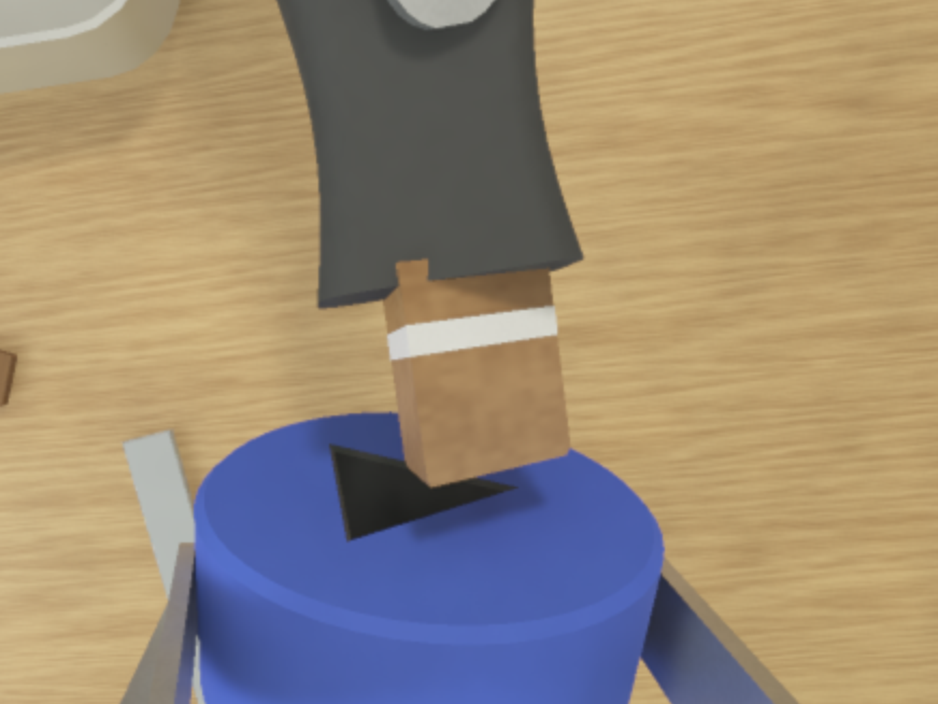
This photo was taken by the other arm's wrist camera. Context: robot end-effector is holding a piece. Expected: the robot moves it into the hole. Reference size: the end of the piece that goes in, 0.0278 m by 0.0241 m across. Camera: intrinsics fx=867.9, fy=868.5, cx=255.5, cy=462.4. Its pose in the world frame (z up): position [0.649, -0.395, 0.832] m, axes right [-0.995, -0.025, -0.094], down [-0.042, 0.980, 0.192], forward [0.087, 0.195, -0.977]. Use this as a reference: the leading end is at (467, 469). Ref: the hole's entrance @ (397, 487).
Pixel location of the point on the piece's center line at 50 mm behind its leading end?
(424, 143)
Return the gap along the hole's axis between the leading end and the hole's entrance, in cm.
1.2 cm
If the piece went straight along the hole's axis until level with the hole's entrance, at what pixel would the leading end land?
(459, 533)
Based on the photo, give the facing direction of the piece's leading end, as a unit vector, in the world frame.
[-0.19, 0.98, 0.09]
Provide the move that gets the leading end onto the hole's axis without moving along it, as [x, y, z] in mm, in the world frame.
[9.2, -3.9, -14.9]
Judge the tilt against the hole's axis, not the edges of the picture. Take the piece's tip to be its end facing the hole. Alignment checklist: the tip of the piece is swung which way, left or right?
right
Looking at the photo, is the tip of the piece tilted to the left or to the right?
To the right.
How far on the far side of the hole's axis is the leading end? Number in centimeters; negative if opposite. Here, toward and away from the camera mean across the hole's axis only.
-1.4
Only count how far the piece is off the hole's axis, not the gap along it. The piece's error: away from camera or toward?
Toward the camera.
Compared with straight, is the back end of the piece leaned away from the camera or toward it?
Away from the camera
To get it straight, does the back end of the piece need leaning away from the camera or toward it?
Toward the camera
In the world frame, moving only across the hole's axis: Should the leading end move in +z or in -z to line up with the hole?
-z
